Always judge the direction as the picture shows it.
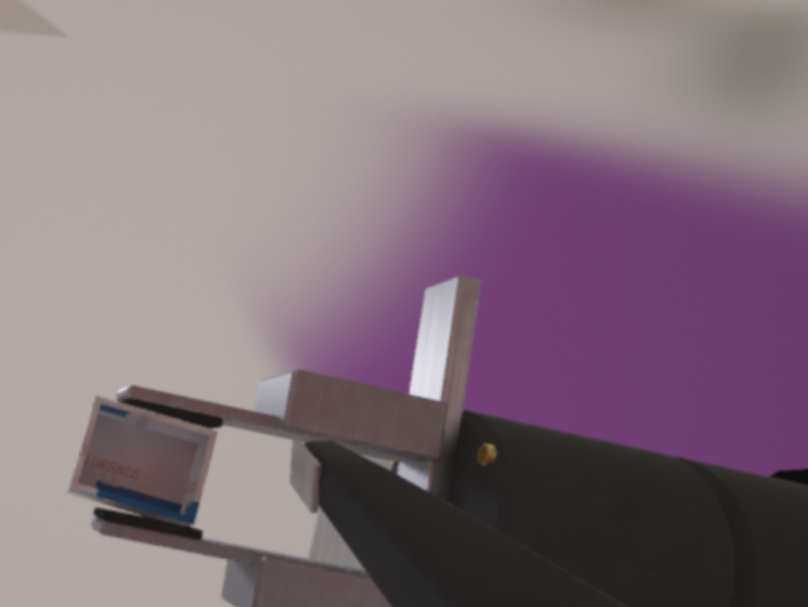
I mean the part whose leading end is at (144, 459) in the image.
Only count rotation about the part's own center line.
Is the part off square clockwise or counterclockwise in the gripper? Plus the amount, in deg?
4.9° clockwise
